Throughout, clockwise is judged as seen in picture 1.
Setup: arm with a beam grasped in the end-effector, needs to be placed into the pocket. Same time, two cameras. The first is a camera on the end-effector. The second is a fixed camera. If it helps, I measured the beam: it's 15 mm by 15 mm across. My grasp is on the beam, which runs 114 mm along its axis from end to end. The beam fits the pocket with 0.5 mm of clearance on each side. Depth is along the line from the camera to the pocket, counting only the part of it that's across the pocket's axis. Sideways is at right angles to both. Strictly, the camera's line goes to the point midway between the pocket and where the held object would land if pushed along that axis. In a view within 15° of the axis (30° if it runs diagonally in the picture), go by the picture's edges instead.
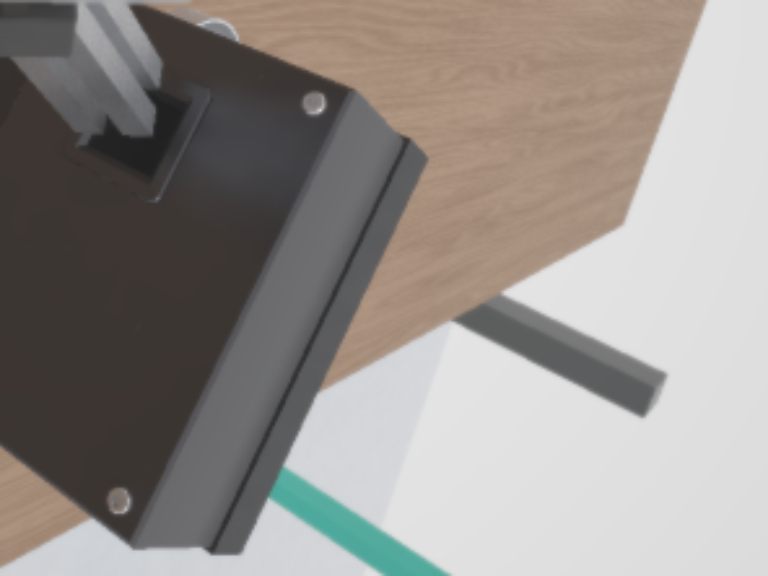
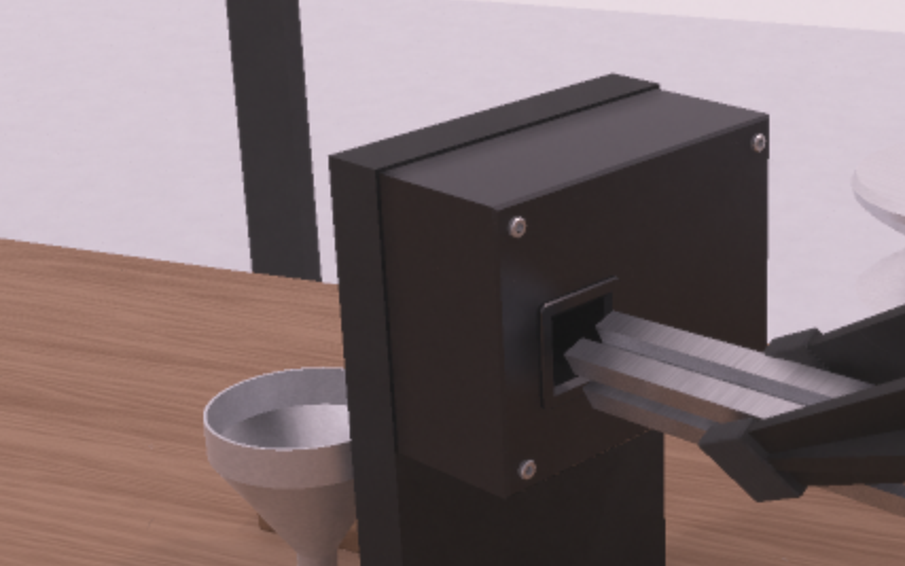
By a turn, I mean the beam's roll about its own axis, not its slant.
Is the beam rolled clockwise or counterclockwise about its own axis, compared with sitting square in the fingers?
Clockwise
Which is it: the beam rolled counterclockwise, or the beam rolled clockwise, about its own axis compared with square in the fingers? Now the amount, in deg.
8.0° clockwise
